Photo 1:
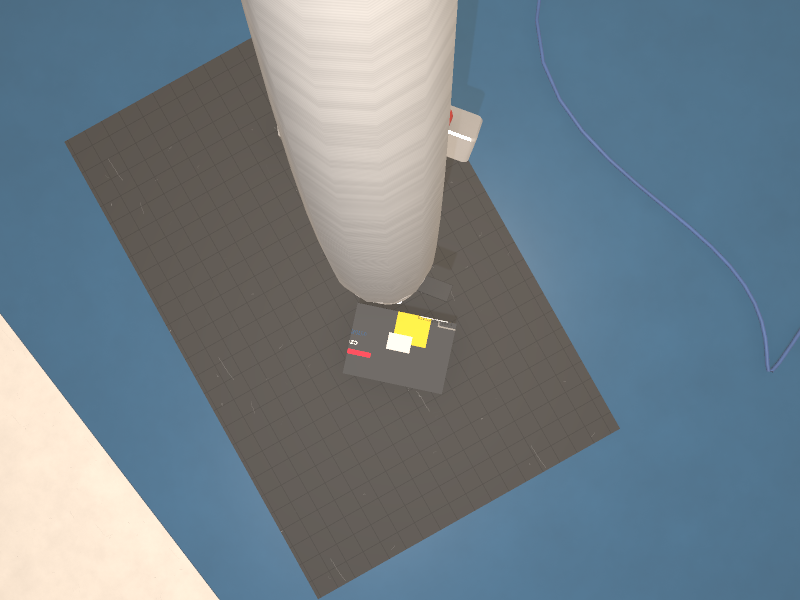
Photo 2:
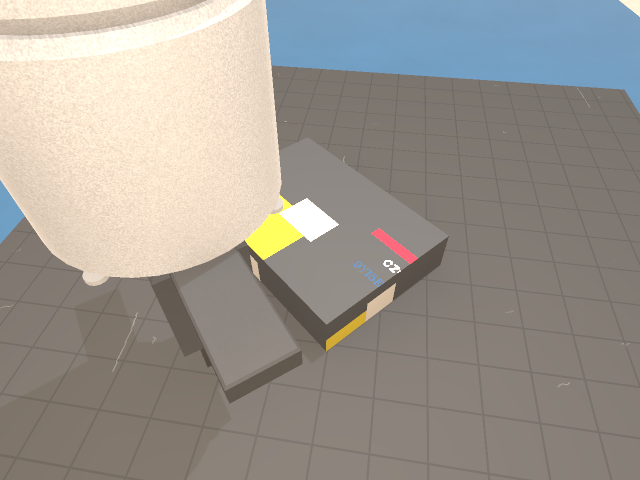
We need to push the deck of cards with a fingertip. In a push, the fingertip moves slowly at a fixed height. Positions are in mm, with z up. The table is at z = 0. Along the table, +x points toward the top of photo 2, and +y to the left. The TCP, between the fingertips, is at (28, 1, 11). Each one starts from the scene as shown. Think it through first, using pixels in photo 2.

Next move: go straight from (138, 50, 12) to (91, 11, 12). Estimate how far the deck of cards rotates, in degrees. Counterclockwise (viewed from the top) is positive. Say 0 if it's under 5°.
Center of mass: (315, 227)
Path: (157, 154) to (216, 216)
Looking along the push, its line passes 32 mm right of the center of mass.
Pushing on the right turns it counterclockwise.
Answer: 13

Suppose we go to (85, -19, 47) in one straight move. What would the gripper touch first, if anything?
Path of the gripper's tip: (217, 341) to (276, 160)
Height above the table: 11 mm to 47 mm
Nothing is in the way.
Answer: Nothing

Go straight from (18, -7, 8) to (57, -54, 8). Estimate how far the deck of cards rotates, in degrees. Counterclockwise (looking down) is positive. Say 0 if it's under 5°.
Center of mass: (315, 227)
Path: (236, 372) to (365, 281)
Looking along the push, its line passes 36 mm right of the center of mass.
Pushing on the right turns it counterclockwise.
Answer: 29

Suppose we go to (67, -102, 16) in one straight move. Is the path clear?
Path of the gripper's tip: (217, 341) to (484, 249)
Height above the table: 11 mm to 16 mm
After 25 mm, a finger hits the deck of cards at (288, 284).
Answer: No.

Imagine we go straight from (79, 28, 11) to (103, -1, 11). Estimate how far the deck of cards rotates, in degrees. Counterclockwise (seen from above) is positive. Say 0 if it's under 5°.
Center of mass: (315, 227)
Path: (172, 237) to (245, 200)
Looking along the push, its line passes 34 mm left of the center of mass.
Pushing on the left turns it clockwise.
Answer: -20

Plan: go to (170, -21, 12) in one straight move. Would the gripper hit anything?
Path of the gripper's tip: (217, 341) to (294, 120)
Height above the table: 11 mm to 12 mm
After 31 mm, a finger hits the deck of cards at (244, 240).
Answer: Yes
